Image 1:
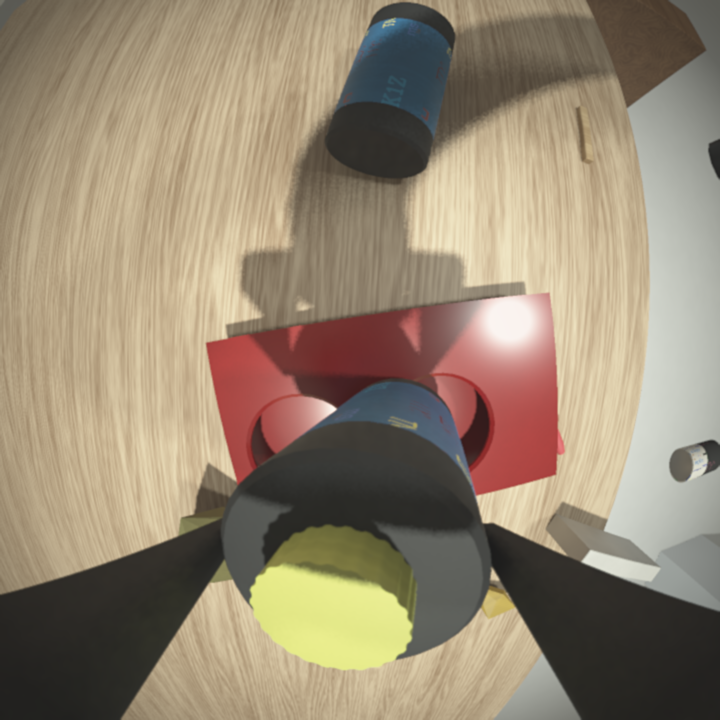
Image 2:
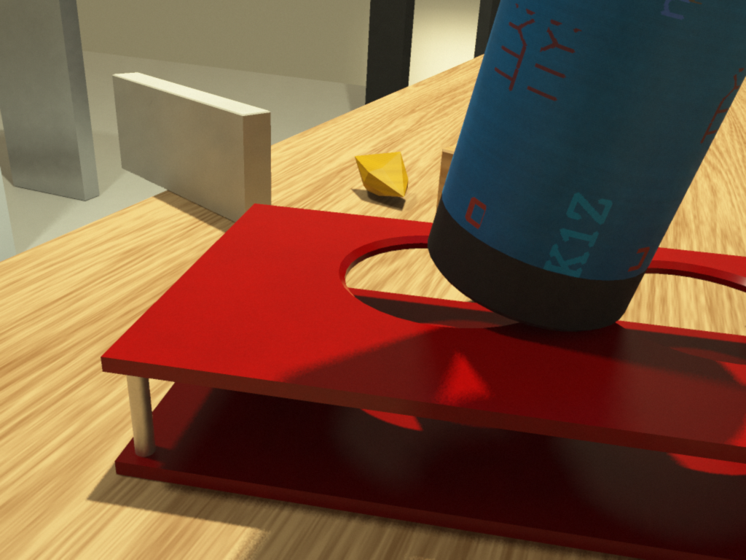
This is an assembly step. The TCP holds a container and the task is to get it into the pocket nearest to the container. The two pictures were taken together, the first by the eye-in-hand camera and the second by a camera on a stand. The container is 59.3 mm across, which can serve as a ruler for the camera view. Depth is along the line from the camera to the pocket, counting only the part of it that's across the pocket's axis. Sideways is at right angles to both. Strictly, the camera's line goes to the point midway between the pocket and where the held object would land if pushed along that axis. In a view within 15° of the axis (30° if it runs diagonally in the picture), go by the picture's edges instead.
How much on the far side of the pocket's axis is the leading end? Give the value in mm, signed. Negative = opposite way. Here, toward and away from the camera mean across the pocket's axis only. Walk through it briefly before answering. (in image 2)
Image 2: leading end at (523, 273), pocket at (445, 275)
Image 1: leading end at (398, 434), pocket at (438, 432)
Let g be the gap along the axis, d the offset away from image 2's camera, and s the offset to the right in image 2
s ≈ 22.7 mm
In image 2 it looks 3.1 mm out along the axis: 0.91 g + 0.41 d - 0.02 s = 3.1
In image 1 it looks -10.9 mm out along the axis: 0.39 g + 0.81 d - 0.45 s = -10.9
Solving: g = 5.5 mm, d = -3.5 mm
Answer: -3.5
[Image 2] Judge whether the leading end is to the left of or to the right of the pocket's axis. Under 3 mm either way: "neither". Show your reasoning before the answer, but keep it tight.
Leading end at (523, 273), pocket at (445, 275)
Gap along the axis ≈ 5.6 mm
Pushed straight in, it lands at (521, 290)
Its miss has a component of 76.5 px to the right
Scale that way ≈ 3.38 px/mm
Offset = 76.5 / 3.38 = 22.6 mm
Answer: Right
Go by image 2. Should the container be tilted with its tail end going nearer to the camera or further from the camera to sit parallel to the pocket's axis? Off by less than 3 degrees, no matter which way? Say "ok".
Further
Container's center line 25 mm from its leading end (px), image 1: (393, 449)
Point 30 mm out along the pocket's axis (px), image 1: (452, 452)
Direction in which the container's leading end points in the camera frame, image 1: [0.20, -0.06, 0.98]
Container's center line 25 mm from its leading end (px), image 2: (554, 196)
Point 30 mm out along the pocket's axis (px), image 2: (456, 180)
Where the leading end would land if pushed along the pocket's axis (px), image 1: (397, 431)
